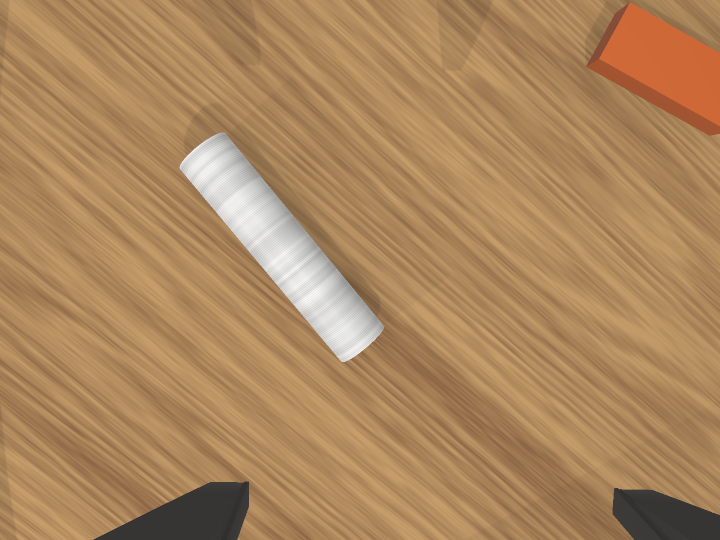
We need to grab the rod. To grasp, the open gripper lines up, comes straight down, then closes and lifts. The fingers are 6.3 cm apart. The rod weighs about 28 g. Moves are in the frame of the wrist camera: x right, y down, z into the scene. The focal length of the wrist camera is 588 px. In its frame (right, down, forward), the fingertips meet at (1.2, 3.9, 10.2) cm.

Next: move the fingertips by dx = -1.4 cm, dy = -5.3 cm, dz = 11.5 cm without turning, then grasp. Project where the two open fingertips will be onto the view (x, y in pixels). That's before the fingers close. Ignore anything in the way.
(269, 232) and (440, 236)

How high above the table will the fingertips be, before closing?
0.9 cm

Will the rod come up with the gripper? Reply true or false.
false

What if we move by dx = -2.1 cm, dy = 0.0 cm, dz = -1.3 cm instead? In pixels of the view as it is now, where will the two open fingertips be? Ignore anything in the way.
(89, 527) and (507, 534)

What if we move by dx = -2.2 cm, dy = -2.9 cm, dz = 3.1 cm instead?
(177, 313) and (456, 319)

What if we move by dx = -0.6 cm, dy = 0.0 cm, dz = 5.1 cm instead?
(263, 420) and (505, 425)

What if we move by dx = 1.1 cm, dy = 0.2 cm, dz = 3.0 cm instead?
(325, 453) and (606, 458)

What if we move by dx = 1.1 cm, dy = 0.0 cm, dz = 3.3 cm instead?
(324, 439) and (599, 444)

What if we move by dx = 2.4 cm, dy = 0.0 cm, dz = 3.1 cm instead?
(379, 441) and (657, 446)

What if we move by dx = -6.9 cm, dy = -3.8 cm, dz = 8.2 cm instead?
(77, 270) and (279, 275)
